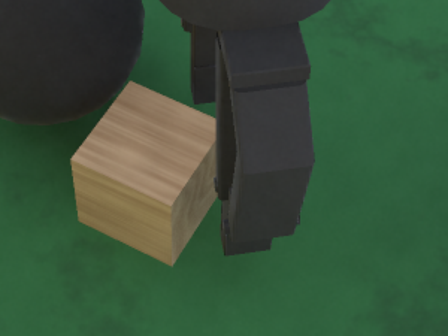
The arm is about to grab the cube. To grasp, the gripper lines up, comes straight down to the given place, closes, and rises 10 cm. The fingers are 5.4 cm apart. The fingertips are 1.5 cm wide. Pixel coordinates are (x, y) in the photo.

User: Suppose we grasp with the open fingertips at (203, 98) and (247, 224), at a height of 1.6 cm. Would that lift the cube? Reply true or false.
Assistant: false
